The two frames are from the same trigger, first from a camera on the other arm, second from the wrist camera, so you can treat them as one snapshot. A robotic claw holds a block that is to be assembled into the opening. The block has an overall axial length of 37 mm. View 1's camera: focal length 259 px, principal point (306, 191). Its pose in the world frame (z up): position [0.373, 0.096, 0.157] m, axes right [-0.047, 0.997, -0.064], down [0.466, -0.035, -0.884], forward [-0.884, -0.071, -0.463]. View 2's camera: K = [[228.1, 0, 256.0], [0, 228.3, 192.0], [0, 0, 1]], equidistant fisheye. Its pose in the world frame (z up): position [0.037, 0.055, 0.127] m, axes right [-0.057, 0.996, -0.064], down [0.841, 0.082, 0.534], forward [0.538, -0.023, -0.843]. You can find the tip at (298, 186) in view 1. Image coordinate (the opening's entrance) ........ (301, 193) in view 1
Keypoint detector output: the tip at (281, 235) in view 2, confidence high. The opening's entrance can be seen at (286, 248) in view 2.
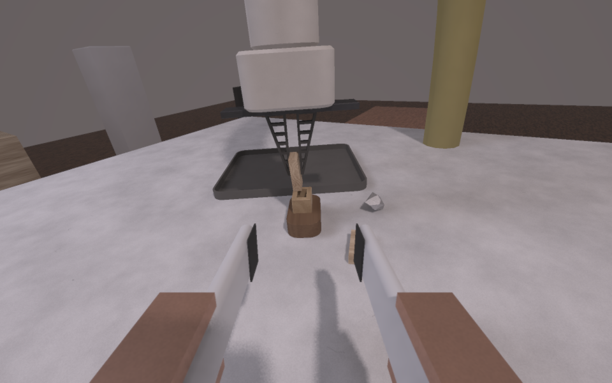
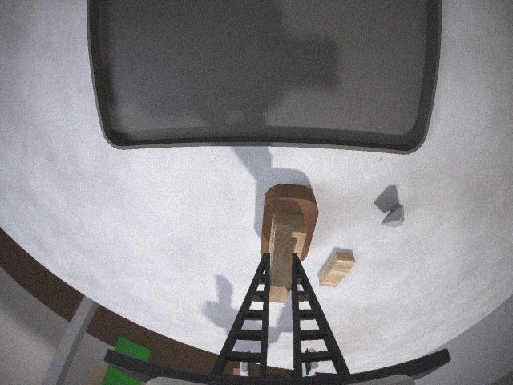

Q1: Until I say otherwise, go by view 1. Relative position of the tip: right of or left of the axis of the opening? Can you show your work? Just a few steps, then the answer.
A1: Tip at (298, 186), opening at (301, 193)
Gap along the axis ≈ 1.4 mm
Pushed straight in, it lands at (298, 187)
Its miss has a component of 3.2 px left
Scale that way ≈ 0.94 px/mm
Offset = 3.2 / 0.94 = 3.4 mm
So: Left
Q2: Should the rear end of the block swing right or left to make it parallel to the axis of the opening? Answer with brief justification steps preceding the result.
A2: Tip at (298, 186)
30 mm back along its center line: (294, 162)
If it were straight, that would be at (295, 160)
The difference has a component of 1.6 px left
At about 0.98 px/mm, that's 1.6 / 0.98 = 1.6 mm
Its rear end leans asin(1.6 / 30) = 3° that way, so its tip points right
So: Right
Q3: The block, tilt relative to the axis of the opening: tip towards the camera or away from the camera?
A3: Away
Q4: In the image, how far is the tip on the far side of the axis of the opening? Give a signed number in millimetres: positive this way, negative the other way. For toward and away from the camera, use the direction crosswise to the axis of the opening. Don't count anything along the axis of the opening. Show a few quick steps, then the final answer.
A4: View 1: tip at (298, 186), opening at (301, 193)
View 2: tip at (281, 235), opening at (286, 248)
Let g be the gap along the axis, d the offset away from view 1's camera, and s the offset to the right in view 1
s ≈ -3.4 mm
In view 1 it looks 7.0 mm out along the axis: 0.88 g + 0.47 d = 7.0
In view 2 it looks -7.7 mm out along the axis: 0.72 g - 0.69 d + 0.05 s = -7.7
Solving: g = 1.4 mm, d = 12.3 mm
So: 12.3
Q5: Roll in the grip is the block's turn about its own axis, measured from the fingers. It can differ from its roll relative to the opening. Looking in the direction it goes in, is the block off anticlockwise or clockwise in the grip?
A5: clockwise
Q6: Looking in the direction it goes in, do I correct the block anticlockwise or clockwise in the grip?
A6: anticlockwise
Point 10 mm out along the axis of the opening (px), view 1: (301, 184)
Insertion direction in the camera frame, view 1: [0.06, 0.88, 0.46]
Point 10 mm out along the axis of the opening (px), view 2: (287, 261)
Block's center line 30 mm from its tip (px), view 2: (279, 282)
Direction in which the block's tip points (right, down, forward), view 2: [0.11, -0.62, 0.78]
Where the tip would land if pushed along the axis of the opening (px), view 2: (281, 233)
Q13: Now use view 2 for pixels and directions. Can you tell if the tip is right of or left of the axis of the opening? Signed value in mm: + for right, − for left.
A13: -2.6
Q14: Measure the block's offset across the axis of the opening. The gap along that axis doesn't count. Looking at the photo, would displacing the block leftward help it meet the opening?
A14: No
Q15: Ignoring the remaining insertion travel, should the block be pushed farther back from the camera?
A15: Yes.
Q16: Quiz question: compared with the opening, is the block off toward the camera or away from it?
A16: Toward it
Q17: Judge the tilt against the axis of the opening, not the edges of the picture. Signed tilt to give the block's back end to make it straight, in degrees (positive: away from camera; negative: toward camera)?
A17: -6°
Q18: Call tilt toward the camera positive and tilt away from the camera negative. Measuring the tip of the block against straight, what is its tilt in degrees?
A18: +6°
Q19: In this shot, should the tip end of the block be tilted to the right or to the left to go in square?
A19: It should be tilted to the left.
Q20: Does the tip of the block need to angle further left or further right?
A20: Further left
